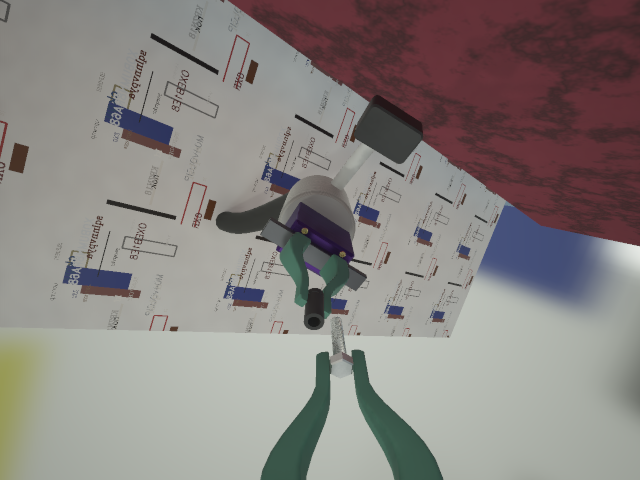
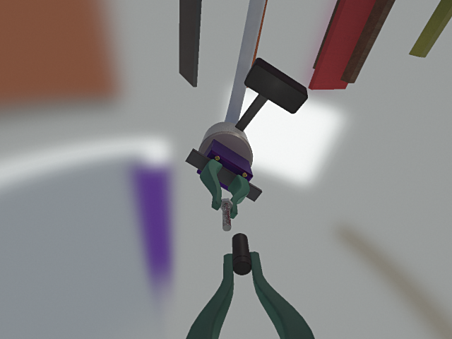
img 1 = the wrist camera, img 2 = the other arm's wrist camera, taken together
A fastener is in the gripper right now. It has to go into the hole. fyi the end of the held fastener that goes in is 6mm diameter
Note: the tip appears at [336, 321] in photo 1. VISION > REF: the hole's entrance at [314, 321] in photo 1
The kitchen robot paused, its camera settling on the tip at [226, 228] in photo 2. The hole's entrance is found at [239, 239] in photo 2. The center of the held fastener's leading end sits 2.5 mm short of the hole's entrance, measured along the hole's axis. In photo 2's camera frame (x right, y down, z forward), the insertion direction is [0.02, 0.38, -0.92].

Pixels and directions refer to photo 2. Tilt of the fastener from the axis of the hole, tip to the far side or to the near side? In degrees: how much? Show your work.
Tip at [226, 228]
30 mm back along its center line: [225, 204]
If it were straight, that would be at [226, 204]
The difference has a component of 0.6 px to the near side
At about 1.1 px/mm, that's 0.6 / 1.1 = 0.5 mm
Its back end leans asin(0.5 / 30) = 1° that way, so its tip points to the far side
So: Far side, 1°
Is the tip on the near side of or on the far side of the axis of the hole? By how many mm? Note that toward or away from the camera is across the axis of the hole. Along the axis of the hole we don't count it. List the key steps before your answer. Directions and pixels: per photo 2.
Photo 2: tip at [226, 228], hole at [239, 239]
Photo 1: tip at [336, 321], hole at [314, 321]
Let g be the gap along the axis, d the offset away from photo 2's camera, and s the offset to the right in photo 2
s ≈ -8.2 mm
In photo 2 it looks 7.9 mm out along the axis: 0.64 g - 0.77 d - 0.03 s = 7.9
In photo 1 it looks -0.8 mm out along the axis: 0.62 g + 0.69 d - 0.38 s = -0.8
Solving: g = 2.5 mm, d = -7.9 mm
So: Near side, 7.9 mm
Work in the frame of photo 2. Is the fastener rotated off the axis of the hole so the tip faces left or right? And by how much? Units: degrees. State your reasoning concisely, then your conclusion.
Tip at [226, 228]
30 mm back along its center line: [225, 204]
If it were straight, that would be at [226, 204]
The difference has a component of 0.8 px left
At about 1.26 px/mm, that's 0.8 / 1.26 = 0.6 mm
Its back end leans asin(0.6 / 30) = 1° that way, so its tip points right
So: Right, 1°
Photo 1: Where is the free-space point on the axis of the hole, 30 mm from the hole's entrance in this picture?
[312, 367]
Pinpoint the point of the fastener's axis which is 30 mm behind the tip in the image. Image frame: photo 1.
[341, 367]
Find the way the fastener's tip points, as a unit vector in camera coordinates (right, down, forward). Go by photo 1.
[-0.04, -0.40, 0.92]
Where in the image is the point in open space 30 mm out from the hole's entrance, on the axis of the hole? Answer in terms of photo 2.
[237, 214]
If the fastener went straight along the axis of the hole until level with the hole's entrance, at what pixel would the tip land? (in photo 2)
[226, 230]
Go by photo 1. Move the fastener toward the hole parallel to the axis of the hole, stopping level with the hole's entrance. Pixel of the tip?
[335, 317]
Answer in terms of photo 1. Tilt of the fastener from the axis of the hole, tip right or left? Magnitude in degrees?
Left, 2°
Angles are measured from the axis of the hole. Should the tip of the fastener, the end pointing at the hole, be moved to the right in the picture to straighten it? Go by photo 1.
Yes
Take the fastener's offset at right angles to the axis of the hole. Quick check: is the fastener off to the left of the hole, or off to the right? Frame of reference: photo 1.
It's off to the right.
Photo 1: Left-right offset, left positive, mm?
-11.1 mm
